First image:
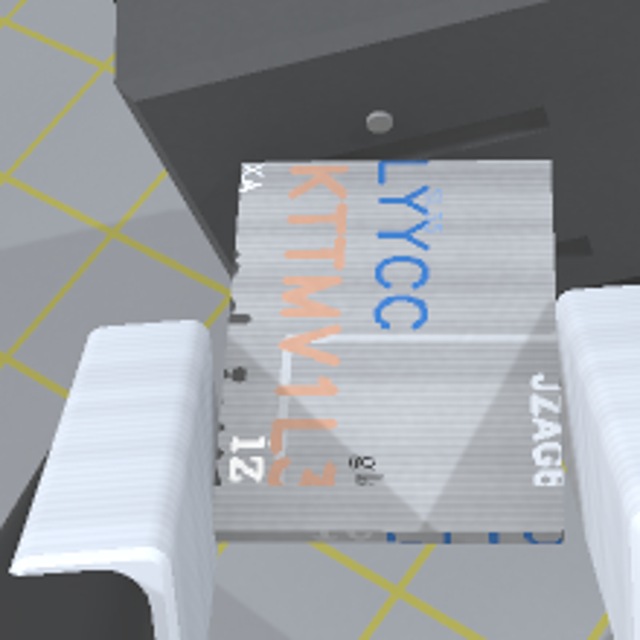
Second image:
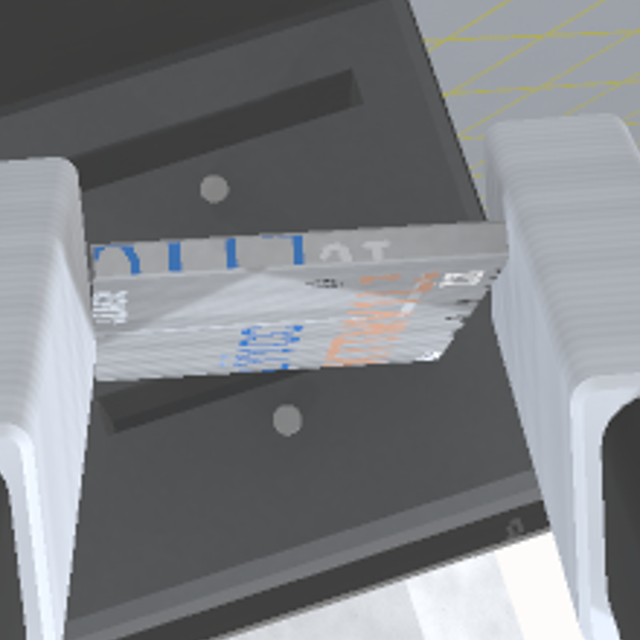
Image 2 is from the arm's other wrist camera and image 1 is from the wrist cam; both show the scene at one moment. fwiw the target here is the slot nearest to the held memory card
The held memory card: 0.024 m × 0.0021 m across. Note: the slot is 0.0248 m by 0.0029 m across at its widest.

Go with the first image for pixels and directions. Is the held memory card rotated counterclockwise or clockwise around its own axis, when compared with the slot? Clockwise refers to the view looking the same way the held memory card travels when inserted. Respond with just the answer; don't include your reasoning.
clockwise
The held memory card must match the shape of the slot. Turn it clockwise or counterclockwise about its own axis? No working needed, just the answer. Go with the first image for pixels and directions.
counterclockwise
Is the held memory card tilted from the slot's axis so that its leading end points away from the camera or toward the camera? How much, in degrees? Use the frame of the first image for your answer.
toward, 1°
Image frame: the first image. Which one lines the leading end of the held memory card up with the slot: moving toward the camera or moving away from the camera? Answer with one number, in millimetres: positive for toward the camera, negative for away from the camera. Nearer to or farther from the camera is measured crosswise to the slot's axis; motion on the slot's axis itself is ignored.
0
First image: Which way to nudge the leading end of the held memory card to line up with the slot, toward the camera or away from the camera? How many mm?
0 mm
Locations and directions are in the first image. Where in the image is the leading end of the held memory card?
(396, 167)
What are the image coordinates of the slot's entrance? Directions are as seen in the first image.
(394, 153)
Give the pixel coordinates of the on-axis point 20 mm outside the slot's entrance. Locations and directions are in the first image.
(413, 365)
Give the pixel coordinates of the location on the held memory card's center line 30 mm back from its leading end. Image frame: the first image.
(387, 511)
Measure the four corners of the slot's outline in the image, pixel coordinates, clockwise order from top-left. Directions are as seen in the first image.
(239, 177), (543, 106), (551, 129), (250, 198)
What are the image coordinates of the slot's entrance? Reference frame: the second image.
(269, 362)
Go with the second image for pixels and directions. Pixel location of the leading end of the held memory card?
(267, 356)
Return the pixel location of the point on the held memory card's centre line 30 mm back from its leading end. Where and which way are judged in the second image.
(300, 257)
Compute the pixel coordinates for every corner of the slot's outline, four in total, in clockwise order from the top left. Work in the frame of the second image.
(95, 397), (428, 290), (441, 328), (107, 436)
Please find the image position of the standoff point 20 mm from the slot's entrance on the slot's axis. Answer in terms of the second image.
(261, 312)
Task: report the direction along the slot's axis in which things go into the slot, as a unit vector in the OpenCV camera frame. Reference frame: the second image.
[0.02, 0.31, 0.95]
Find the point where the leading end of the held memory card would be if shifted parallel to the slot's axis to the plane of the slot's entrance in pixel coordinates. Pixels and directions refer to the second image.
(267, 359)
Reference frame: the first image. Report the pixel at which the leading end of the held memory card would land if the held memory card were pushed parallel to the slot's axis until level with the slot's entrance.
(395, 155)
